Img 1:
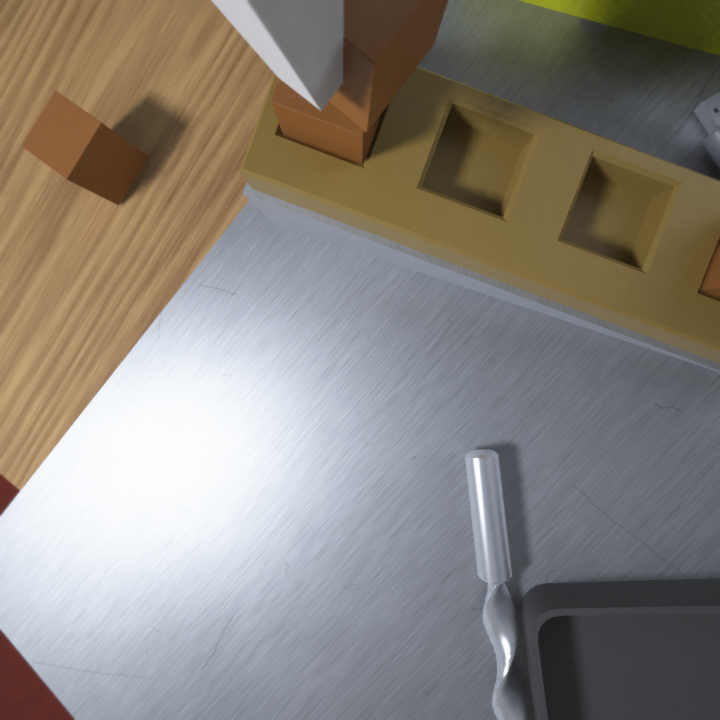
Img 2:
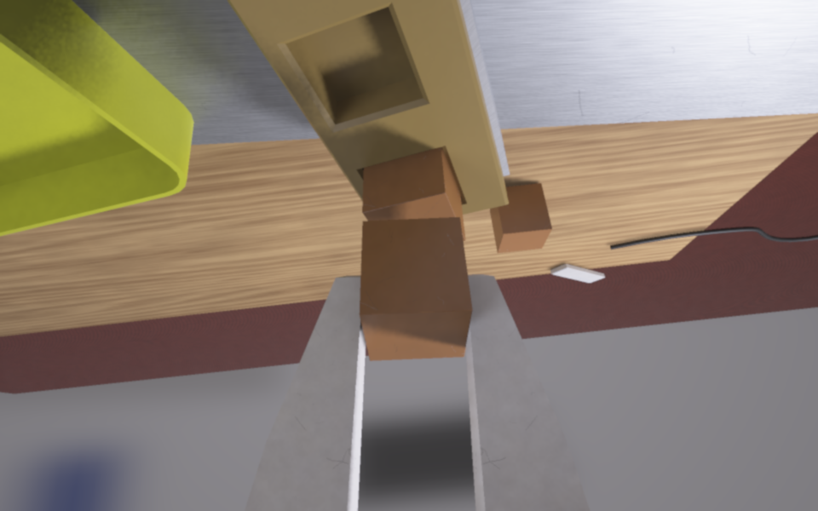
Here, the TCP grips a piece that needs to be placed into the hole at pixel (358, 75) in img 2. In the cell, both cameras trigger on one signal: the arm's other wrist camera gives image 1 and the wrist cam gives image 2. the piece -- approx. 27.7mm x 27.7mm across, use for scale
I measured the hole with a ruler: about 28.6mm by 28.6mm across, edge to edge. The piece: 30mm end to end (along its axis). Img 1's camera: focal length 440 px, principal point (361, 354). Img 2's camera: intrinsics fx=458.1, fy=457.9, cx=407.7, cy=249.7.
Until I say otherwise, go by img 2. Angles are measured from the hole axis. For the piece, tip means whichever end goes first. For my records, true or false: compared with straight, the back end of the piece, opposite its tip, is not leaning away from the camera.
True

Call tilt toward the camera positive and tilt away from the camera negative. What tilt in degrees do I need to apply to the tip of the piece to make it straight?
+3°

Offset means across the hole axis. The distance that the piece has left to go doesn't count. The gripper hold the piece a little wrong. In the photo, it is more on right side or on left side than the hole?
Right side

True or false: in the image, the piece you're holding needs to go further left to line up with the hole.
True

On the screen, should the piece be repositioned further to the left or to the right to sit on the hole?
It should be repositioned further to the left.

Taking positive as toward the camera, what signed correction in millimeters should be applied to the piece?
+38 mm

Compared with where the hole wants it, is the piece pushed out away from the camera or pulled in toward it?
Pushed out

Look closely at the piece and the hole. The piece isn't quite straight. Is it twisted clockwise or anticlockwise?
clockwise
